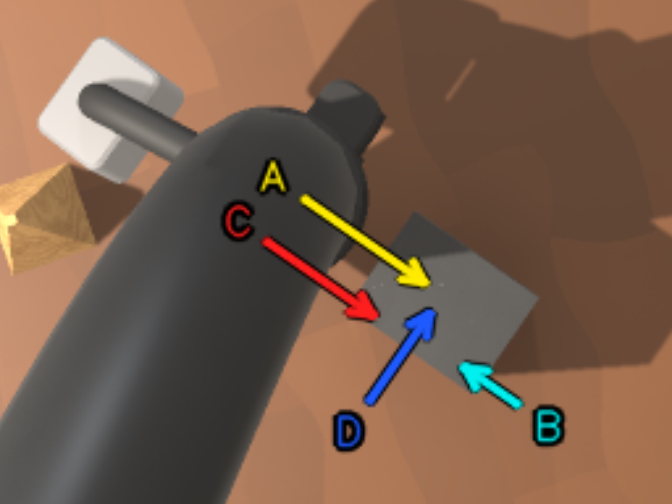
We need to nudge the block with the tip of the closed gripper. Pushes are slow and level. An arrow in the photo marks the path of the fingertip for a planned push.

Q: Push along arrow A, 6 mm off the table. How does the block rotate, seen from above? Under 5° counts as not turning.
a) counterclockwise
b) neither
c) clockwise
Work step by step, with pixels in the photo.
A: The push goes from (304, 199) to (424, 282).
In the photo, it goes mostly right.
The center of mass is at (442, 298).
The push's line passes through the center of mass.
Pushing right, through the center of mass, slides it with almost no turn.
Answer: b
